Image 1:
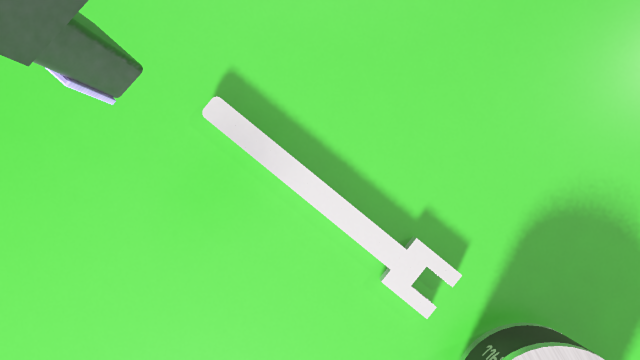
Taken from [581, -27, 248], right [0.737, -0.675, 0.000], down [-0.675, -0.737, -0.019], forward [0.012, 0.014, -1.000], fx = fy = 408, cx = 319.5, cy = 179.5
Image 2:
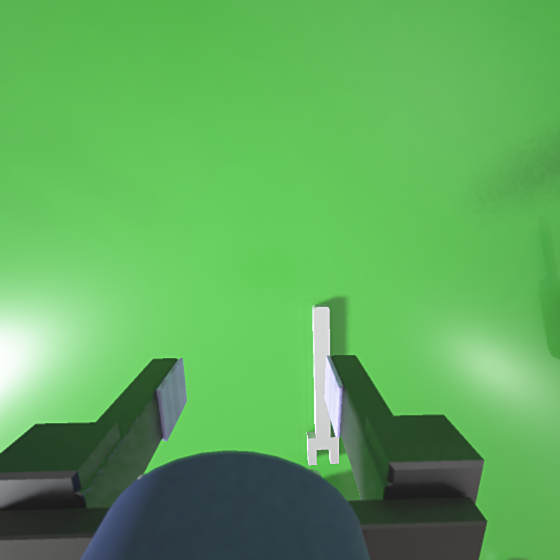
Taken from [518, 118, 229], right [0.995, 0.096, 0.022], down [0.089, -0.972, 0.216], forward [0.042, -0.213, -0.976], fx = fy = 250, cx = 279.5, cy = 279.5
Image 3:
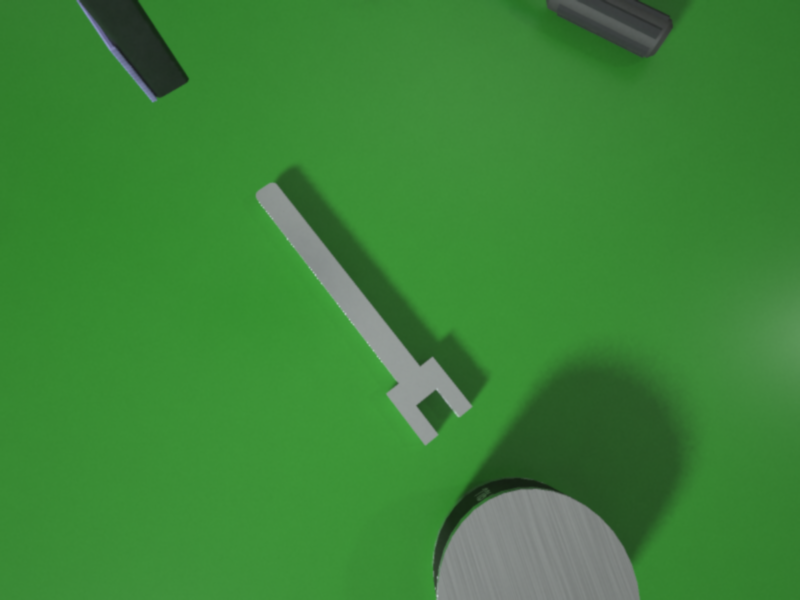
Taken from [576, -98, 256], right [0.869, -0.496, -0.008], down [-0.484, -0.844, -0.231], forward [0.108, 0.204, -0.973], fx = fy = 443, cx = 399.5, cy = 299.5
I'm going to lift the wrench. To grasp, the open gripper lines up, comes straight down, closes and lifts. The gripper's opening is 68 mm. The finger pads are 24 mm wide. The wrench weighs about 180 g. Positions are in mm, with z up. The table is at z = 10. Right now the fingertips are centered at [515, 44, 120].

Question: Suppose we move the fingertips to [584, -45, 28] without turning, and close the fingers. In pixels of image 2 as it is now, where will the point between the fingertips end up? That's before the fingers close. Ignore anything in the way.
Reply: [329, 409]

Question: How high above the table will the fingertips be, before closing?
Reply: 18 mm

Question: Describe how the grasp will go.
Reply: The fingers miss it, and close on air.
